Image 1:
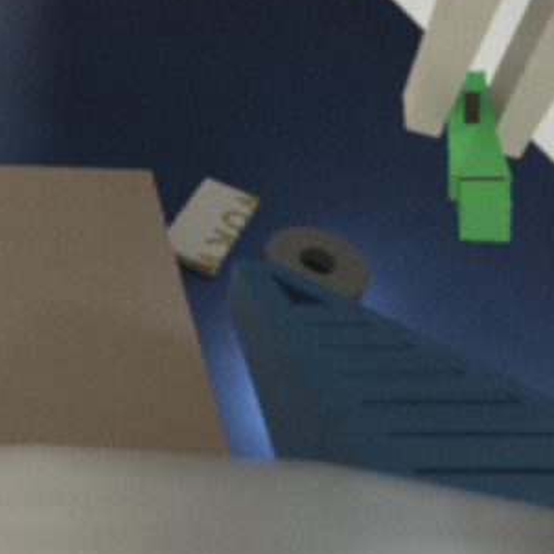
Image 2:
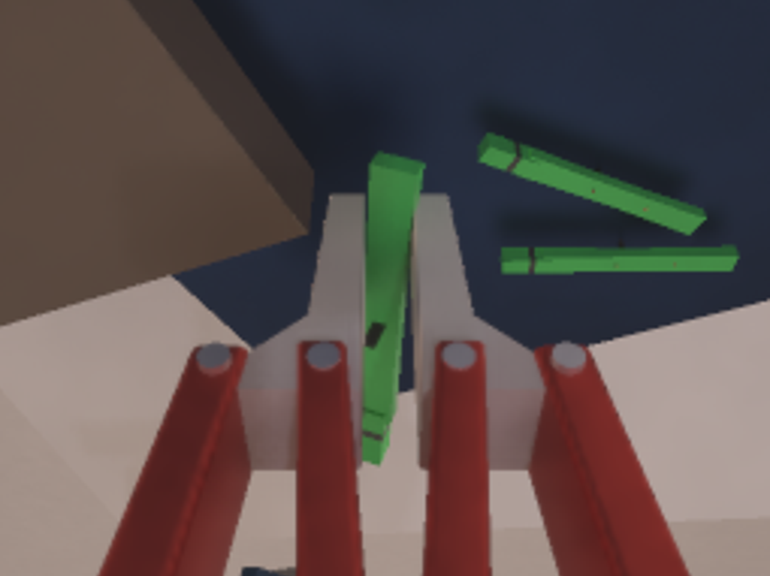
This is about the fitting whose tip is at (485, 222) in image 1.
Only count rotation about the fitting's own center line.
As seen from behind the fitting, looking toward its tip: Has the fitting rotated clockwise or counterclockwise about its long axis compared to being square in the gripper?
Clockwise
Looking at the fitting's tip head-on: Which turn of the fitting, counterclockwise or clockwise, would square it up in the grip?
Clockwise
